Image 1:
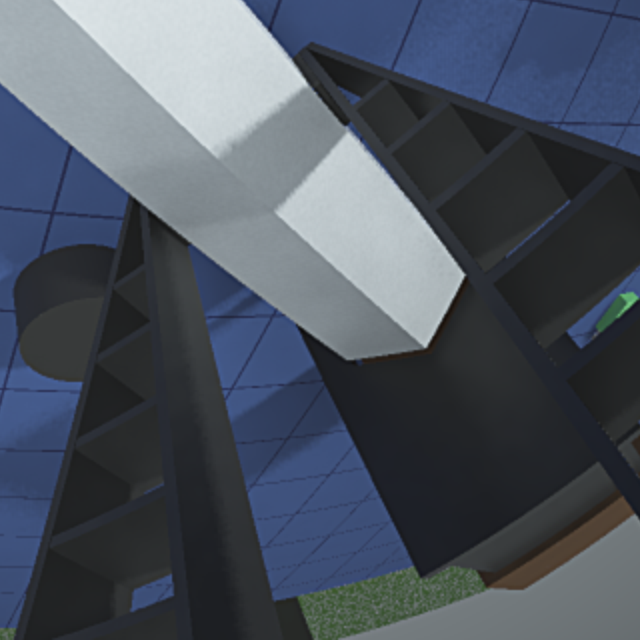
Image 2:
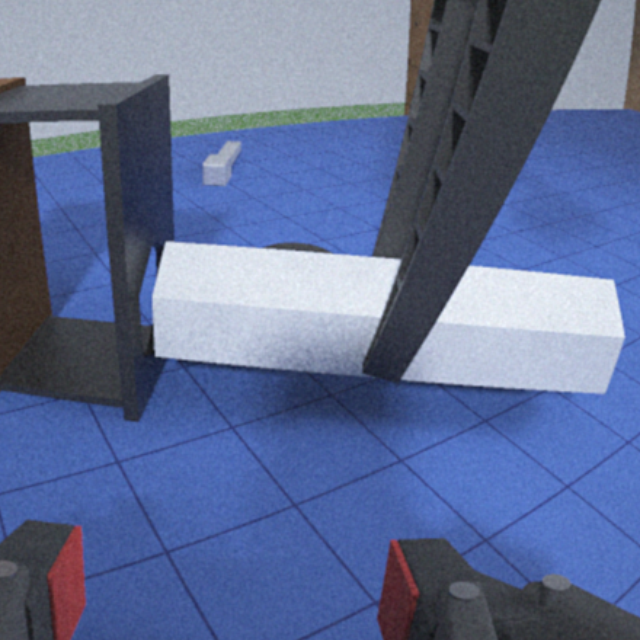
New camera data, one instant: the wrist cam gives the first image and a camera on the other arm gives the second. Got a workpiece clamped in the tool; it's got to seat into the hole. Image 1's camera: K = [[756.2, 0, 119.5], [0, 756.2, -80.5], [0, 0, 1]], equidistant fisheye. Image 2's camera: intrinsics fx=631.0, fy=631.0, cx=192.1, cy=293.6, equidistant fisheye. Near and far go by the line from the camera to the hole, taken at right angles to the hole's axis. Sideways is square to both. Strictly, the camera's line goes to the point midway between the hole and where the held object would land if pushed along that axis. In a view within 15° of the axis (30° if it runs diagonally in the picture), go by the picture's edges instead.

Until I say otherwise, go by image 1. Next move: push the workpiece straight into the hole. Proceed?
Yes. It's lined up and straight, so push it straight in.
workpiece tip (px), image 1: (389, 290)
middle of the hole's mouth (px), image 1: (394, 295)
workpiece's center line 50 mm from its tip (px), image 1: (290, 194)
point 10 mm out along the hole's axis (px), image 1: (378, 280)
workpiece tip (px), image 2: (168, 300)
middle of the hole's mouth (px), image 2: (156, 299)
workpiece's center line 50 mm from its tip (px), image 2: (328, 314)
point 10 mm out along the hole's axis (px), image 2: (187, 302)
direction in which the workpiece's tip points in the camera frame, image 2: [-0.98, -0.08, 0.19]
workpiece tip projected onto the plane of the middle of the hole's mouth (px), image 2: (156, 299)
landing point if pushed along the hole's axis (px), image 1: (395, 295)
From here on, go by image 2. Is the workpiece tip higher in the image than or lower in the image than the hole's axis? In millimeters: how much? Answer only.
higher, 0.2 mm
